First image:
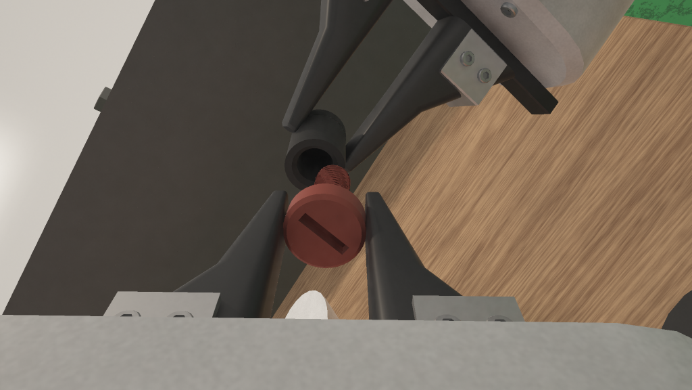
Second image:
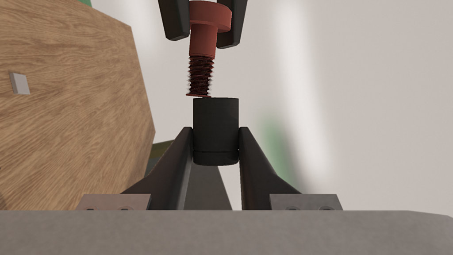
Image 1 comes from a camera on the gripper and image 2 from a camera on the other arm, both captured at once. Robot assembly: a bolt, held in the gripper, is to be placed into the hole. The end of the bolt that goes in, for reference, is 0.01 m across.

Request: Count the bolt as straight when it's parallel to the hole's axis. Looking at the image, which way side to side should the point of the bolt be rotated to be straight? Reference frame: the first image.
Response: Left
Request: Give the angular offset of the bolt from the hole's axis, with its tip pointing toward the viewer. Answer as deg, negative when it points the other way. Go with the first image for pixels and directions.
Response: -5.4
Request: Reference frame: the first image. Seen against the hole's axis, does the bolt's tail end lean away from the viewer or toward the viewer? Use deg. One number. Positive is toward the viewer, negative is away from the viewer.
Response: 5.4
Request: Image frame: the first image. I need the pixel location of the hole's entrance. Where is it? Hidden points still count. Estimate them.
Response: [314, 167]
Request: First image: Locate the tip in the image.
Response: [333, 180]
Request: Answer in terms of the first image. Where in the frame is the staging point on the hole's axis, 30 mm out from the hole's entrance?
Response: [307, 224]
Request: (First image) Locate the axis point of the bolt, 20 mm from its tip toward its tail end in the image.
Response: [328, 210]
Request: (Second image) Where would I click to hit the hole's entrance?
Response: [215, 98]
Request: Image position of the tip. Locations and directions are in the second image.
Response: [198, 96]
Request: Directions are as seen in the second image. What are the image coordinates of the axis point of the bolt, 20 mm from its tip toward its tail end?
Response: [203, 42]
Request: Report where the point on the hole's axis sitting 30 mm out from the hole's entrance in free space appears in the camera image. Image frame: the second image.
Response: [215, 16]
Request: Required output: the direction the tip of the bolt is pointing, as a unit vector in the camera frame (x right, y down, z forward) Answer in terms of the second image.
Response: [-0.09, 0.99, 0.09]
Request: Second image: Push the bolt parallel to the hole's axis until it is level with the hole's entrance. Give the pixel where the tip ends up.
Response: [198, 98]
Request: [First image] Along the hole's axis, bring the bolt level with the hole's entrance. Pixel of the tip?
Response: [333, 179]
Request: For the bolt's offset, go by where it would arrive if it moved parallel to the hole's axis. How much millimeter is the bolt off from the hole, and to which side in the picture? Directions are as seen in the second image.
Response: 6 mm to the left
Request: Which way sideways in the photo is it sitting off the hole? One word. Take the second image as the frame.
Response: left
